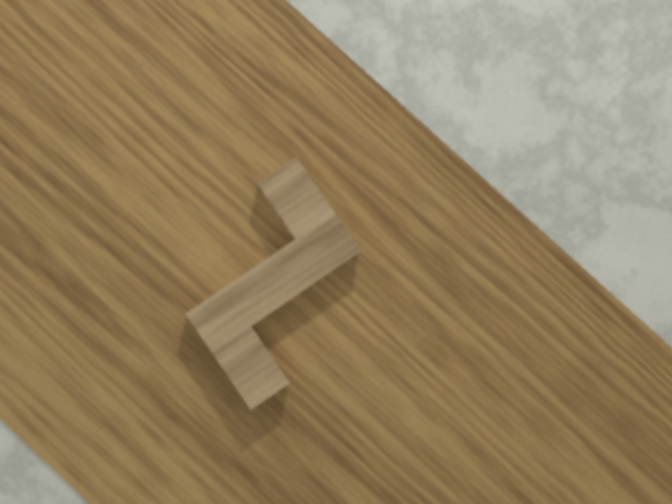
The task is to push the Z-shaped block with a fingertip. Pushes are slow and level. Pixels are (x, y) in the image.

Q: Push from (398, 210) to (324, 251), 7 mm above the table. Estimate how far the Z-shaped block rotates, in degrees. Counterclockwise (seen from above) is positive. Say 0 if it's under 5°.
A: 0
